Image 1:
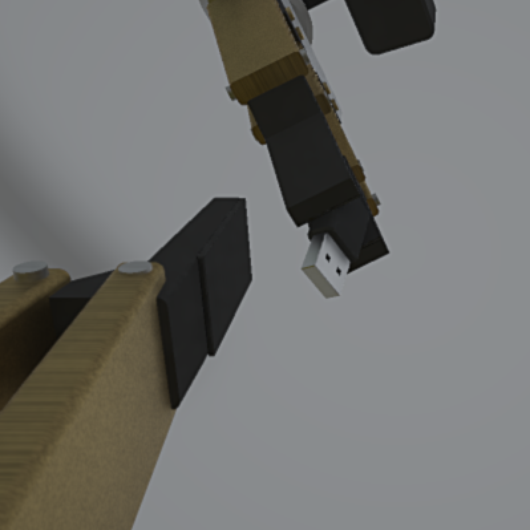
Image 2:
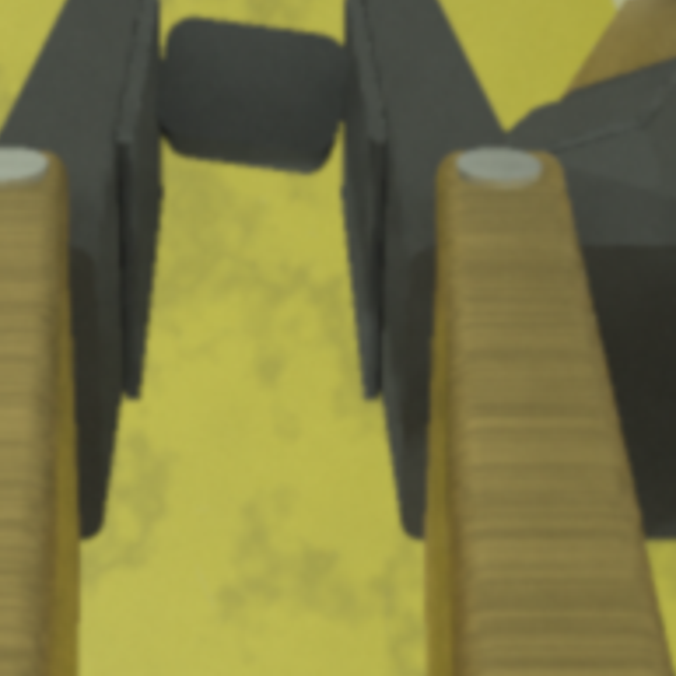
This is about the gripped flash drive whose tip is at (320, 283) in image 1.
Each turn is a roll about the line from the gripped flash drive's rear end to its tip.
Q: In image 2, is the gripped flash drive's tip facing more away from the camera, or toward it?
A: Away

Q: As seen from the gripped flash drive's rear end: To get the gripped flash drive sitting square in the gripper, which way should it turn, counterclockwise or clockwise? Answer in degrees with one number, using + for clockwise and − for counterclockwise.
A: -8
